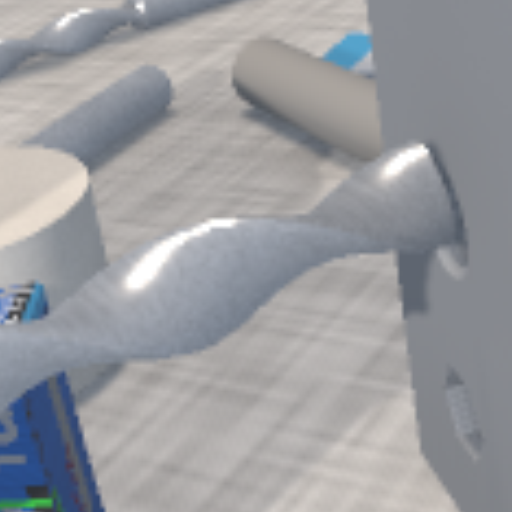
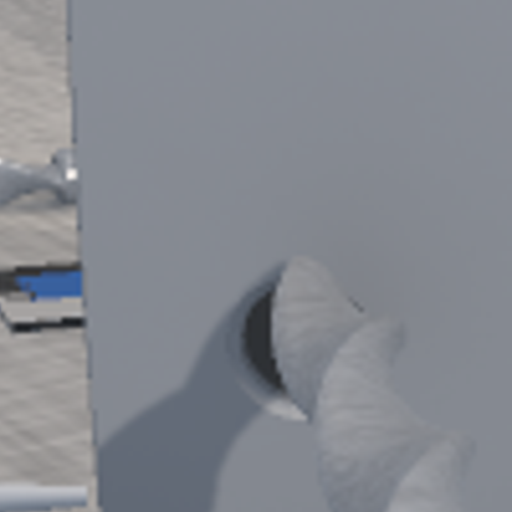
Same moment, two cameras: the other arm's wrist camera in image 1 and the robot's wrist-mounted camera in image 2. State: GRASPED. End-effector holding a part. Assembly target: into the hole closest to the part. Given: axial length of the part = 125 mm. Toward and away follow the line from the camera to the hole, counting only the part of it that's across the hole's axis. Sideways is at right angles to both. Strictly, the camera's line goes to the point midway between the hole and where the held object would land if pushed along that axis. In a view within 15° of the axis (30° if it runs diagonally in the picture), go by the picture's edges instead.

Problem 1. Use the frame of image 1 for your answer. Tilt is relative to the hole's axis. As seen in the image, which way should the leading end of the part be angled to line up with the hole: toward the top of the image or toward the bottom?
bottom
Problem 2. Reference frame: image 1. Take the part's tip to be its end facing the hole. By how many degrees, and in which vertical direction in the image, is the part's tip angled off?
7° up
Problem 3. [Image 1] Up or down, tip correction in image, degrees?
Down 7°
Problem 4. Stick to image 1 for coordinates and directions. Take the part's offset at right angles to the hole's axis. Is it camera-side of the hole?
Yes.
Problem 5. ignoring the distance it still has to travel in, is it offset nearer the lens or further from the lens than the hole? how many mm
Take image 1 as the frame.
nearer the lens, 4.4 mm
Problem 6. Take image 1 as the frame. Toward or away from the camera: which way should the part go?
Away from the camera
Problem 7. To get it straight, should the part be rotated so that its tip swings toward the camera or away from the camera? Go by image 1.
Toward the camera
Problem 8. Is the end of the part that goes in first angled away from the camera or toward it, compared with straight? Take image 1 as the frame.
away
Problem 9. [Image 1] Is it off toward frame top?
Yes
